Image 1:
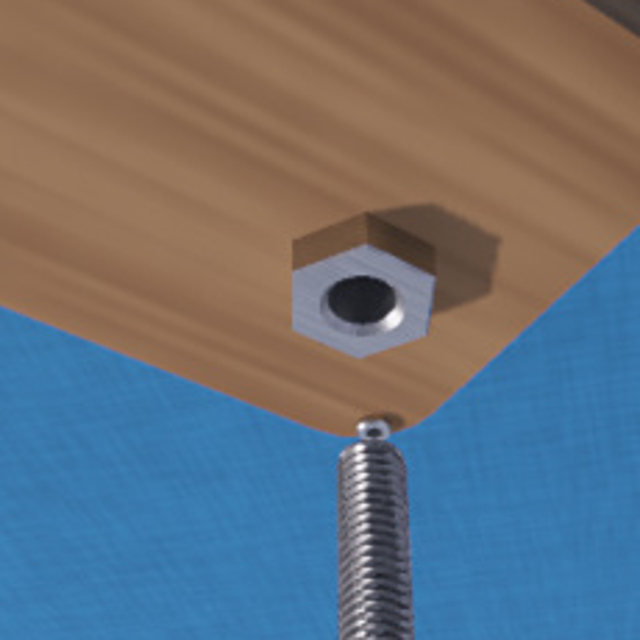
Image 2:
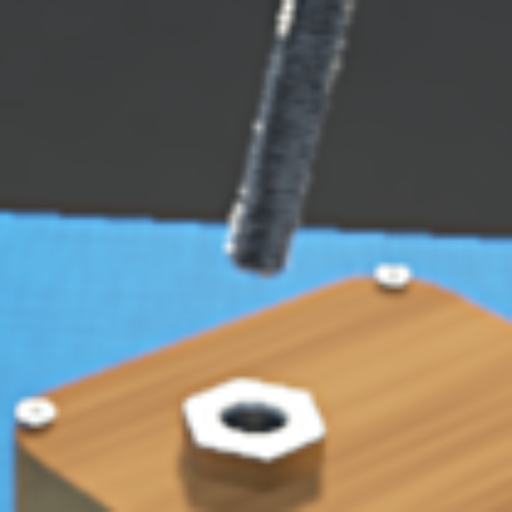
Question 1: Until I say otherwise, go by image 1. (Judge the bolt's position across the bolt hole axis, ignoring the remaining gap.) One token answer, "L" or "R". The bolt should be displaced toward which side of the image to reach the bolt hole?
L
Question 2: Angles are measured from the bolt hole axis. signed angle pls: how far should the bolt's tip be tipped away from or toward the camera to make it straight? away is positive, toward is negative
-10°
